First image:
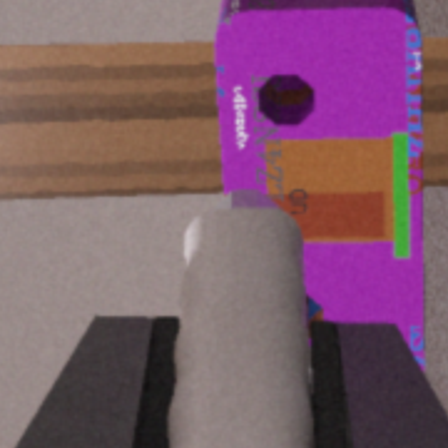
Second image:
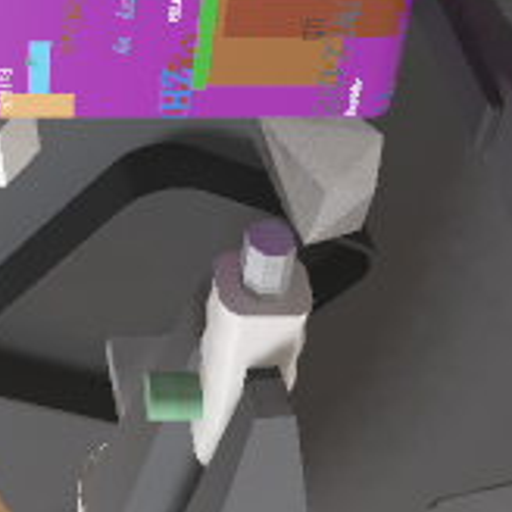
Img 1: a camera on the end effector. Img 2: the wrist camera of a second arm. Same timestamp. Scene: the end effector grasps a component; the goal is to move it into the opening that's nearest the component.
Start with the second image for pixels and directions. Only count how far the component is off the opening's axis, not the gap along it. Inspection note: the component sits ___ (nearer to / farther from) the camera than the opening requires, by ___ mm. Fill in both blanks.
Nearer to, 3.6 mm
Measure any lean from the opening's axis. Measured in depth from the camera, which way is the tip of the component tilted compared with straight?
Toward the camera
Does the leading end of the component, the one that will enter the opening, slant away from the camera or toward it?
toward
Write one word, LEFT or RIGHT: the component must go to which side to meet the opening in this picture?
LEFT
